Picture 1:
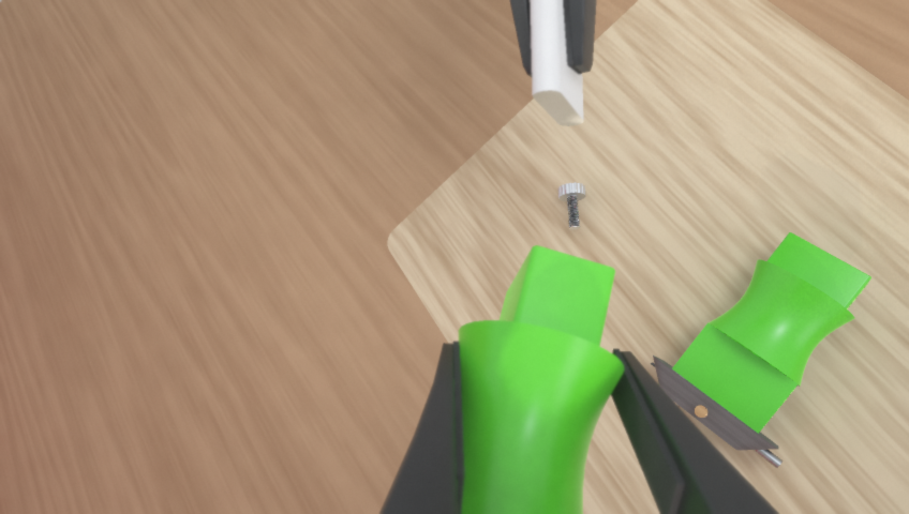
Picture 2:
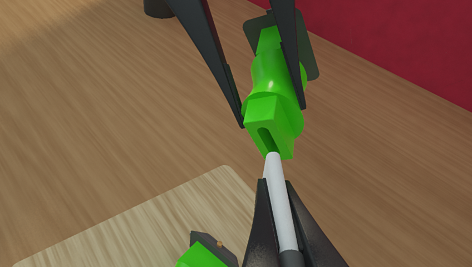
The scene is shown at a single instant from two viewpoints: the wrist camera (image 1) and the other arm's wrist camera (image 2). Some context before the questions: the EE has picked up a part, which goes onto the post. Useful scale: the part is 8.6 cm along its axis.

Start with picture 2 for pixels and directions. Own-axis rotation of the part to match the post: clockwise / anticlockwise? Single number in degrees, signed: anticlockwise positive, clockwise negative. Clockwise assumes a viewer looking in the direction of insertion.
+27

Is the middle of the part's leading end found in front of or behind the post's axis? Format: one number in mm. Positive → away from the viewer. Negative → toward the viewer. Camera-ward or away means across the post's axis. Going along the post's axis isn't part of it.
+8

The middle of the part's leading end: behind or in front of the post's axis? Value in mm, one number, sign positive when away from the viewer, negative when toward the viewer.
+8

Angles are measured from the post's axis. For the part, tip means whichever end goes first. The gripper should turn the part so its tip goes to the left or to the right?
So the tip goes to the right.

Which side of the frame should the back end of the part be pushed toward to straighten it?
Left

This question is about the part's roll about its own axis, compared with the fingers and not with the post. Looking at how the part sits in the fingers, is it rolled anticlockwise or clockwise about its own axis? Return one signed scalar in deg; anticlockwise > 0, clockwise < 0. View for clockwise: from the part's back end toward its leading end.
-1

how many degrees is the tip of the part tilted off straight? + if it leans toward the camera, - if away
-17°

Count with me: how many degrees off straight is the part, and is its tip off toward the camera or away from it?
17 degrees, away from the camera.
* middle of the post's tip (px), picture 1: x=559, y=109
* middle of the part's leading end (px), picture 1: x=554, y=281
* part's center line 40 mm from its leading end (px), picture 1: x=508, y=473
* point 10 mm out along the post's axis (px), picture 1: x=561, y=157
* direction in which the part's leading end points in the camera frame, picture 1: [0.28, -0.90, 0.33]
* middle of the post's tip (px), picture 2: x=269, y=174
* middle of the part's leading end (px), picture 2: x=269, y=142
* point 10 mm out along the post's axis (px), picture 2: x=267, y=159
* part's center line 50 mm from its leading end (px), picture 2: x=278, y=77
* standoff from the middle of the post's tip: 35 mm
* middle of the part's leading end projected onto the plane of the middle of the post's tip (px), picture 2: x=276, y=188
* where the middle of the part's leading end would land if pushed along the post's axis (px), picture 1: x=550, y=122

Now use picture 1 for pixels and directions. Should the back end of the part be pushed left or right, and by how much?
Right, 14°

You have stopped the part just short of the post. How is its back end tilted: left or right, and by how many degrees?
Left, 14°
